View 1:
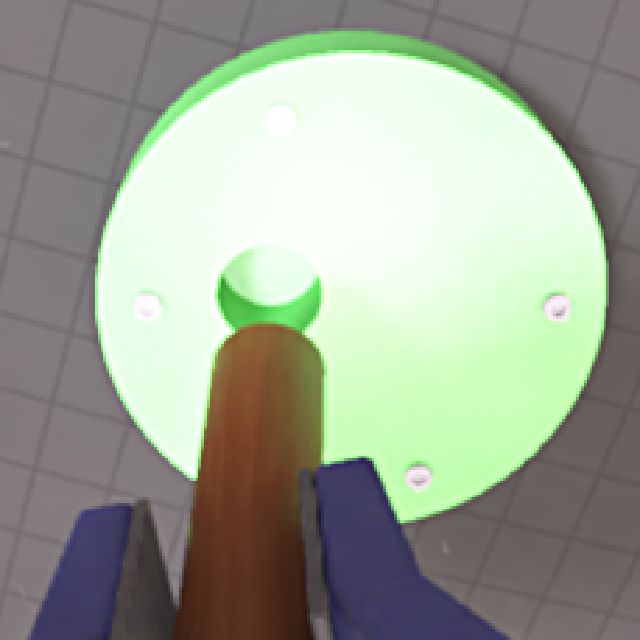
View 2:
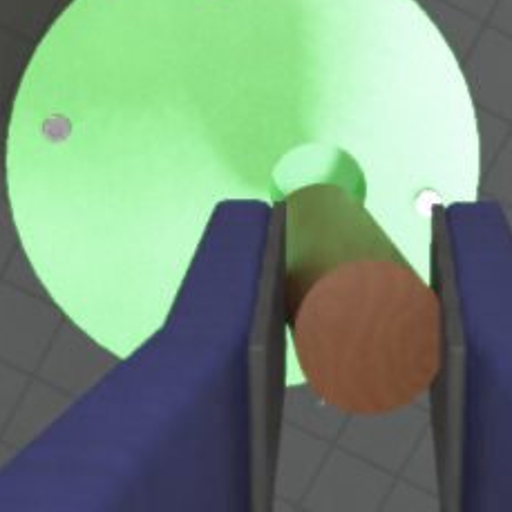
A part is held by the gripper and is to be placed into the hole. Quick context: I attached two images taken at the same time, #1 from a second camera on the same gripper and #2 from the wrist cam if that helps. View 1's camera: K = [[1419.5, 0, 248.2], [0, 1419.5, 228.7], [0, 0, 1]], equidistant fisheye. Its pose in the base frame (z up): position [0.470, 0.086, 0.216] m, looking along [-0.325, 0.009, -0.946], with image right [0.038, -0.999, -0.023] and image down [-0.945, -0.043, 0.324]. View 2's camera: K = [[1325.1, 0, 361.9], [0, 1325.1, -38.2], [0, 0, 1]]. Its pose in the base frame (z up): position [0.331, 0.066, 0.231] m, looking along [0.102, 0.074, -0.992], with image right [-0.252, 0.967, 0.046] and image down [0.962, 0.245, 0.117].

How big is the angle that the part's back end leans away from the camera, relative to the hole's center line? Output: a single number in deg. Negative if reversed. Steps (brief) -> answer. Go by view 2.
Tip at (320, 236)
50 mm back along its center line: (358, 313)
If it were straight, that would be at (327, 384)
The difference has a component of 66.5 px closer to the camera
At about 8.8 px/mm, that's 66.5 / 8.8 = 7.6 mm
Its back end leans asin(7.6 / 50) = 9° that way, so its tip points farther from the camera
Answer: -9
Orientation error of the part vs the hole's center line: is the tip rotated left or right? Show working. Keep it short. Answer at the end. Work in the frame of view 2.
Tip at (320, 236)
50 mm back along its center line: (358, 313)
If it were straight, that would be at (327, 384)
The difference has a component of 34.5 px right
At about 9.19 px/mm, that's 34.5 / 9.19 = 3.8 mm
Its back end leans asin(3.8 / 50) = 4° that way, so its tip points left
Answer: left
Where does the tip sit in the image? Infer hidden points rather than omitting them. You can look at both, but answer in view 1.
(268, 371)
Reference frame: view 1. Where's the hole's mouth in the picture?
(269, 294)
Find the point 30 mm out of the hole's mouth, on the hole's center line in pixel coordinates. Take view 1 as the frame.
(267, 379)
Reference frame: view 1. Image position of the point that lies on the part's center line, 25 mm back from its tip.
(259, 488)
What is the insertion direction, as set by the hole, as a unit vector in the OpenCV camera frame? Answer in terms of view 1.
[0.02, -0.32, 0.95]
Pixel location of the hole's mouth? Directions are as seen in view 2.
(318, 190)
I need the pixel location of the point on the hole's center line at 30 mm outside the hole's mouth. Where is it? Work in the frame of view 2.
(320, 250)
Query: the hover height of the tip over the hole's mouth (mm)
26.0
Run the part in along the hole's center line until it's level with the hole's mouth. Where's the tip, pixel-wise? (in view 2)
(318, 185)
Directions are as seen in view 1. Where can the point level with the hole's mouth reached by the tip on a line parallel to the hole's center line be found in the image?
(270, 299)
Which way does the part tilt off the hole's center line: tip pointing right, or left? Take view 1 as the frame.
right
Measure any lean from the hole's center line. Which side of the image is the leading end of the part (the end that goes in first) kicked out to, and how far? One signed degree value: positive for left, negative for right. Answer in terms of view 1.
-2°
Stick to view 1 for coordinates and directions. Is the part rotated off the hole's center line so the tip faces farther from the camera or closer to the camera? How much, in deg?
10 degrees closer
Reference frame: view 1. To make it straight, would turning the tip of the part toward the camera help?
No
